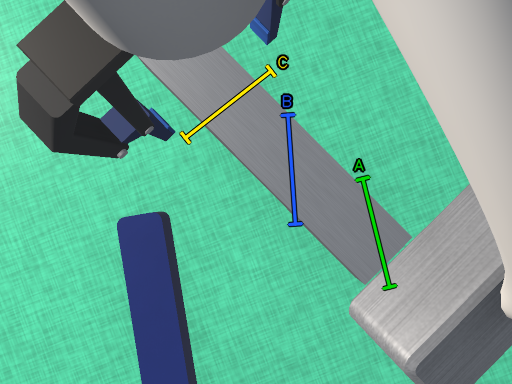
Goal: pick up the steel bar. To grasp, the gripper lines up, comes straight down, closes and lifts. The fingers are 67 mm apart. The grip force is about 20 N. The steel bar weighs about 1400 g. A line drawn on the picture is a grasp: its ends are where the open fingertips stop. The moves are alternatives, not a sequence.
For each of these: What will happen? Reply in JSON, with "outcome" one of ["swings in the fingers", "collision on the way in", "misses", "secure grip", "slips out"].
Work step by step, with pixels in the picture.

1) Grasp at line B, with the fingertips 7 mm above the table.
Open fingertips: [287, 115] and [295, 224]
Way in: a finger hits the steel bar at [309, 227].
Answer: {"outcome": "collision on the way in"}

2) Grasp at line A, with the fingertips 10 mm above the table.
Open fingertips: [362, 178] and [389, 287]
Way in: clear.
The fingers overlap it by 15 mm from their tips.
They meet a corner or a slope.
That's too steep for friction to hold.
Answer: {"outcome": "slips out"}
